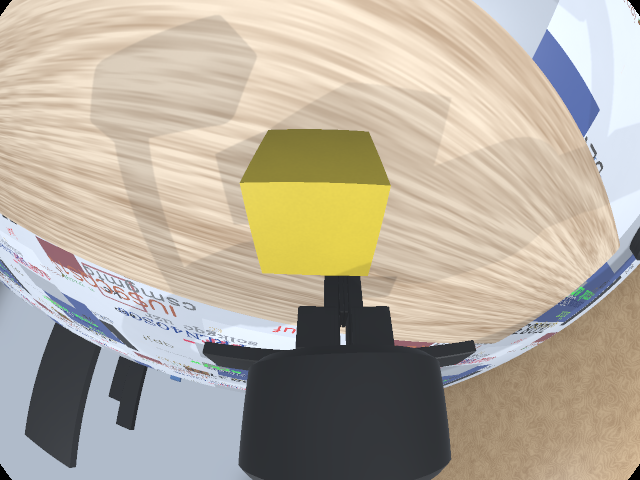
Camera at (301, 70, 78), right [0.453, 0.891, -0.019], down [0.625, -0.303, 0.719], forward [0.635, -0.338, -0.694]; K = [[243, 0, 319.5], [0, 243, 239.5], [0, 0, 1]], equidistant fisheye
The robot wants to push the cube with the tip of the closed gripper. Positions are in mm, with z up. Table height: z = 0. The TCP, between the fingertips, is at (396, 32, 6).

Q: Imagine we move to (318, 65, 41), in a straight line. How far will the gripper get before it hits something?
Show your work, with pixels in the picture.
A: Path of the gripper's tip: (340, 276) to (345, 151)
Height above the table: 6 mm to 41 mm
After 32 mm, a finger hits the cube at (367, 275).
Answer: About 32 mm
